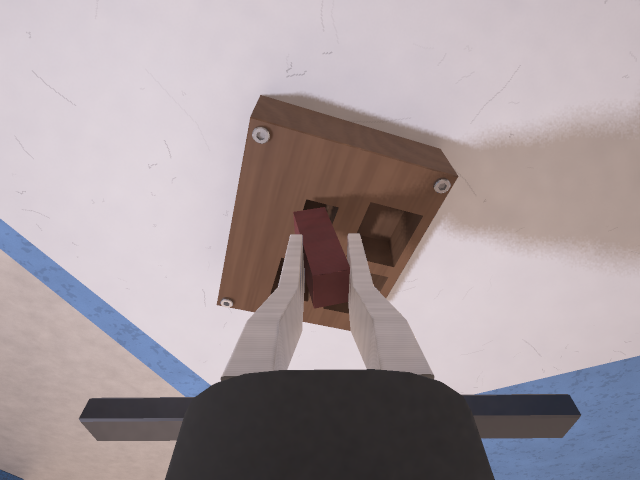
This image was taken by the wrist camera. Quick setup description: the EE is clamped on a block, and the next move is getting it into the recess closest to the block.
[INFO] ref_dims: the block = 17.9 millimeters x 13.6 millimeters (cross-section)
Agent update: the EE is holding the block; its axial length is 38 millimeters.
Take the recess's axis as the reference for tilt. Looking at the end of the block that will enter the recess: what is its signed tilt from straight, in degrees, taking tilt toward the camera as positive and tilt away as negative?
3°
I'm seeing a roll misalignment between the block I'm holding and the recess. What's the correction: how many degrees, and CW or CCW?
18° CW
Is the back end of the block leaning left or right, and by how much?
Right, 14°
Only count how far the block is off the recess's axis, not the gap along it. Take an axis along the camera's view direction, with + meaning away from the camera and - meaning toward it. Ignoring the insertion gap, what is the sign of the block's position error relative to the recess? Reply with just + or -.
-
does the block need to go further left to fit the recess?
no
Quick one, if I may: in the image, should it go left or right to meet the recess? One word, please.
right
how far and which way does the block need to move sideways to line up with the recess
3 mm right
